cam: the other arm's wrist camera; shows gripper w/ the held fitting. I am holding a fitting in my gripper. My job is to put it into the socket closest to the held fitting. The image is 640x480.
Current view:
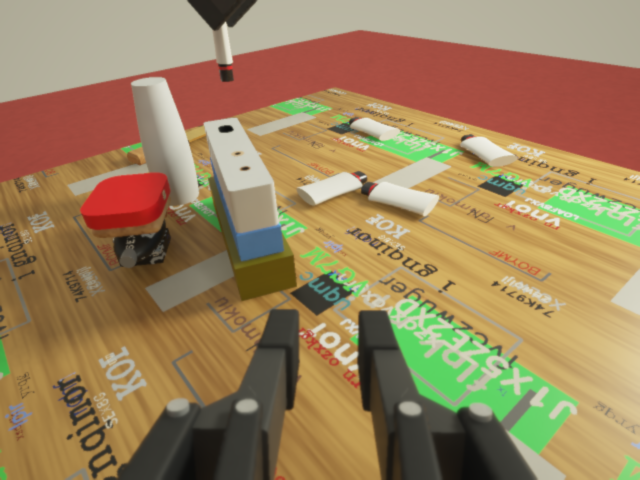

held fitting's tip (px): (227, 80)
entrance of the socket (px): (225, 129)
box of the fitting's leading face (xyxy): [220, 78, 233, 82]
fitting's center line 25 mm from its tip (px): (220, 37)
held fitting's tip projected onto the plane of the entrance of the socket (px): (234, 123)
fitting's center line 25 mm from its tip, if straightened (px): (220, 37)
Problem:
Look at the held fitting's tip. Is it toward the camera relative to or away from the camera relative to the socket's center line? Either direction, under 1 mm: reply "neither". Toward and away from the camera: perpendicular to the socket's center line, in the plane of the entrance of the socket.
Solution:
away
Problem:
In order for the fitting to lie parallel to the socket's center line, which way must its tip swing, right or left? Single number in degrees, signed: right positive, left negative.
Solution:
1.0
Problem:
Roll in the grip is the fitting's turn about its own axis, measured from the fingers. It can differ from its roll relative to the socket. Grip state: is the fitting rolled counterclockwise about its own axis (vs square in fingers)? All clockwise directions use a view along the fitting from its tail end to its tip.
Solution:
yes
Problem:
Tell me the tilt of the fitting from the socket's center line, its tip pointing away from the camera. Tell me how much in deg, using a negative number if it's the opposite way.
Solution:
-6.0
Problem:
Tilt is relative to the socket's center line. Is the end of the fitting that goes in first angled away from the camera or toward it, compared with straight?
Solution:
toward
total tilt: 6.1°
